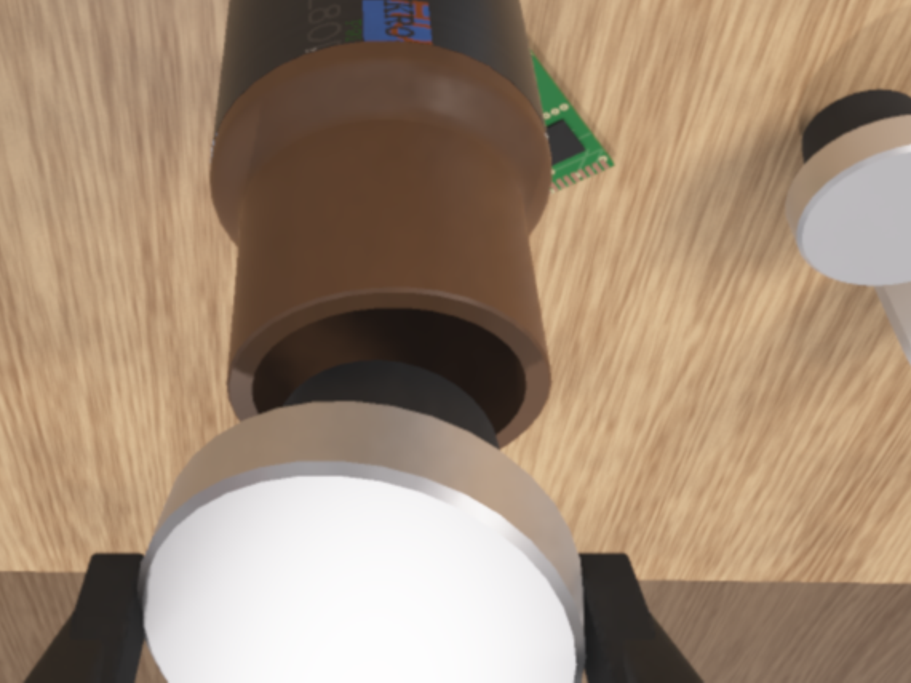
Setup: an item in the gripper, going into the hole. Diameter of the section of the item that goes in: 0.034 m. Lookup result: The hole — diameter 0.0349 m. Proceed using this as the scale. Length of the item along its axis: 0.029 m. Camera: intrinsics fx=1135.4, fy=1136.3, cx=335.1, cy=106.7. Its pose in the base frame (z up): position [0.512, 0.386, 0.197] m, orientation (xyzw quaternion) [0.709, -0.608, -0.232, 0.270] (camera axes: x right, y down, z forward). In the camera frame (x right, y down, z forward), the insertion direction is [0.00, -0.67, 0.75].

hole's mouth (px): (388, 393)
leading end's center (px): (386, 452)
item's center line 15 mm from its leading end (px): (370, 542)
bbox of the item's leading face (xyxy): [275, 360, 499, 537]
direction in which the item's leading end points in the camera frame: [0.16, -0.42, 0.89]
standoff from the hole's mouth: 5 mm
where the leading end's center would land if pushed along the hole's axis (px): (384, 419)
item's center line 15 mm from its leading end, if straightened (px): (390, 566)
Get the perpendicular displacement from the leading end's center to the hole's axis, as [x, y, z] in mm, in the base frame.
[5.8, 0.6, 0.0]
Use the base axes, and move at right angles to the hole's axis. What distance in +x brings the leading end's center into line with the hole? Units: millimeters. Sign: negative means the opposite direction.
6
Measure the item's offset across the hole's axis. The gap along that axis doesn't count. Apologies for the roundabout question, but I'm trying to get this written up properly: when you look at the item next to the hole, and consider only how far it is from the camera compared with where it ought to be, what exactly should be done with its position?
Move it closer to the camera
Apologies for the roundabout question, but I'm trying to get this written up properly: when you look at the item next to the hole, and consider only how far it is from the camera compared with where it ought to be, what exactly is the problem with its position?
It's too far from the camera
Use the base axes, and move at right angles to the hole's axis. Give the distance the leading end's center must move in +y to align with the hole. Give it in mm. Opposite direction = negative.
1
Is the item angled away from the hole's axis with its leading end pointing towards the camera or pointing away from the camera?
away
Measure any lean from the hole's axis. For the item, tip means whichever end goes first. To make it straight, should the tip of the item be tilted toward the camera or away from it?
The tip should be tilted 17° toward the camera.
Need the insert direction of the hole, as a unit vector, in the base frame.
[0.00, 0.00, -1.00]
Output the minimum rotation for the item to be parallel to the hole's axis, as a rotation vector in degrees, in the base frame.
[12, -15, 0]
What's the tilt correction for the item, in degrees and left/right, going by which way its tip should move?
8° left
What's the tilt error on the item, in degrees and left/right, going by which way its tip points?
8° right
